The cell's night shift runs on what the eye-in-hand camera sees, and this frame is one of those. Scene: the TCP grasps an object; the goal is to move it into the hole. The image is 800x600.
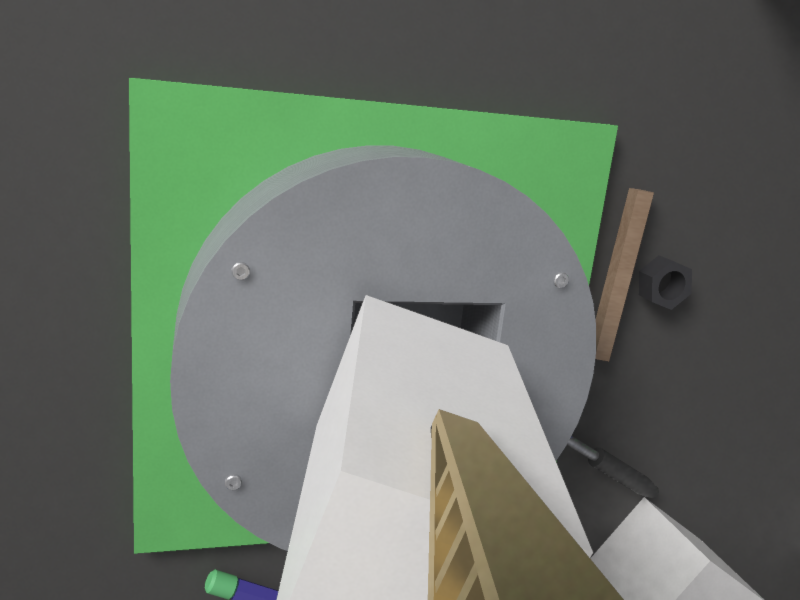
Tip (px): (410, 386)
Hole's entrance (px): (423, 376)
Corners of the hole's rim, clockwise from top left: (356, 303), (502, 306), (482, 440), (343, 446)
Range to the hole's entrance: 20.3 cm
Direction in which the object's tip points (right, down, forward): [0.00, -0.30, 0.95]
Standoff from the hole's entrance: 7.8 mm
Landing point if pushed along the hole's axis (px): (403, 374)
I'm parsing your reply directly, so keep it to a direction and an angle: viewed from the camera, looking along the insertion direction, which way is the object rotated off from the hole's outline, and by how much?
clockwise 15°
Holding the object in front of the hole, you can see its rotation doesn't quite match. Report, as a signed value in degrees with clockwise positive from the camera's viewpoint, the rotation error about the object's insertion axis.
+15 degrees
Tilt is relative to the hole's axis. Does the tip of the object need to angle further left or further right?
Further left
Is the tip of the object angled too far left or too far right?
Too far right
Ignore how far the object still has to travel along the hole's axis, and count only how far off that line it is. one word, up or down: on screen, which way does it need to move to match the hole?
down
